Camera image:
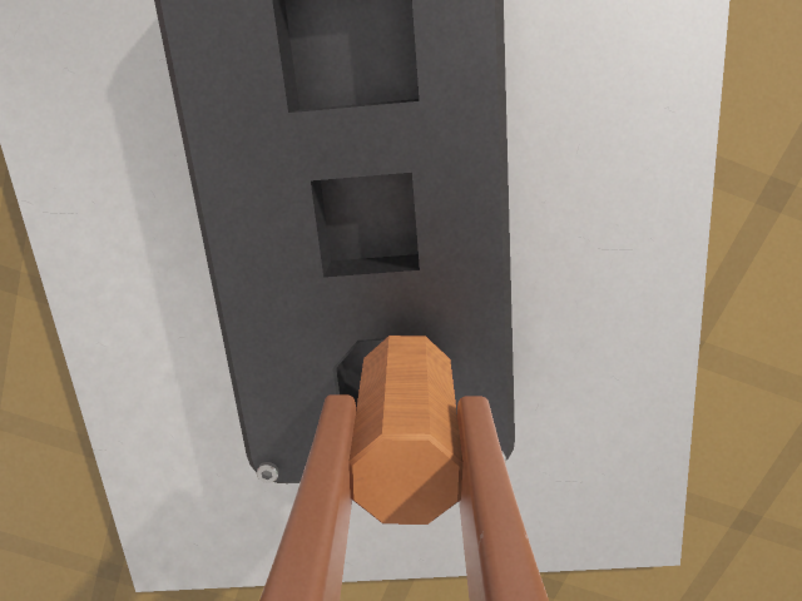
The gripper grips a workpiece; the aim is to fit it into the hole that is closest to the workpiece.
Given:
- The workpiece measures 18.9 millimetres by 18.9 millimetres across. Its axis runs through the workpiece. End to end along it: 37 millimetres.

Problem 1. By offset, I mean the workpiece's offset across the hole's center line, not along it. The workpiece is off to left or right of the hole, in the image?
Right
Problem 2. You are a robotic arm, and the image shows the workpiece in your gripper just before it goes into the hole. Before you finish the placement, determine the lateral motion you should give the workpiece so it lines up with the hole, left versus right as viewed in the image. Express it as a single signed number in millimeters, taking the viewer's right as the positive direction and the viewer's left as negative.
-5.2 mm
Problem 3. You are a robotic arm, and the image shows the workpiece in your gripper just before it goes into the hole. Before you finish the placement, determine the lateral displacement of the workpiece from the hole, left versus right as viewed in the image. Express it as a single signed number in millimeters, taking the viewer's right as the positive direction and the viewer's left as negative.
+5.2 mm
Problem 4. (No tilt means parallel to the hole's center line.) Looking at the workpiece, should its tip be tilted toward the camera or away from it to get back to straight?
away
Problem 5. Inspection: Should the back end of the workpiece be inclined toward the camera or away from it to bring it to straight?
The back end should be inclined 3° toward the camera.
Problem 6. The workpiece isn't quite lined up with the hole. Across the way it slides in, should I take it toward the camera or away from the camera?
away
